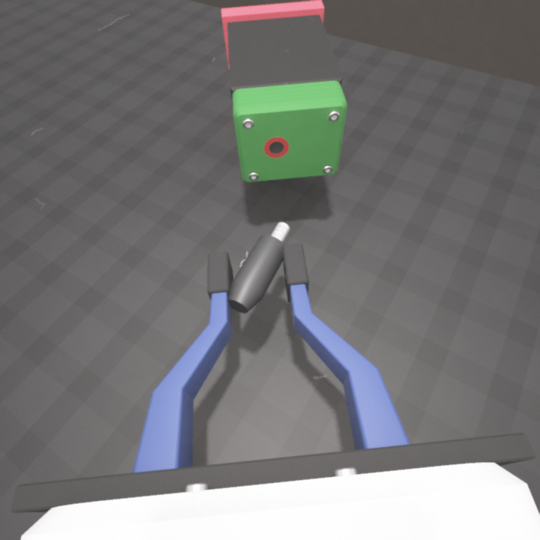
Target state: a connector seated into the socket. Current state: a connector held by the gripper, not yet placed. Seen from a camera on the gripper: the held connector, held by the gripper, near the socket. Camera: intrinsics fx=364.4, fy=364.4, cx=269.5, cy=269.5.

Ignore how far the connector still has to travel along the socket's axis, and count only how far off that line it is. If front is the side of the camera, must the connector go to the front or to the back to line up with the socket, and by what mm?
To the front, 10.8 mm.
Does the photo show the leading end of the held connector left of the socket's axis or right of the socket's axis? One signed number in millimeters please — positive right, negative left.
-1.3
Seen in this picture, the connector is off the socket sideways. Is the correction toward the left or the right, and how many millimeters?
Toward the right, 1.3 mm
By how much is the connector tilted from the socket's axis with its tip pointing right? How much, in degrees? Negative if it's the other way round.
30
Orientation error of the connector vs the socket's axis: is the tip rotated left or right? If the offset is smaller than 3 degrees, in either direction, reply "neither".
Right
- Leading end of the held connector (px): (284, 225)
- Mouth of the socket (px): (276, 147)
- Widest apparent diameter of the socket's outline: 15 px
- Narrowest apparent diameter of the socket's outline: 12 px
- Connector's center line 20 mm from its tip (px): (262, 263)
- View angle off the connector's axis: 54 degrees
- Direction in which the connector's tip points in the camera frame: [0.43, -0.76, 0.49]
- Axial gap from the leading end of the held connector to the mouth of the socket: 34.1 mm
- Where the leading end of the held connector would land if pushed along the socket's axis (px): (276, 168)
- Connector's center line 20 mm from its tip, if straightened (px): (290, 267)
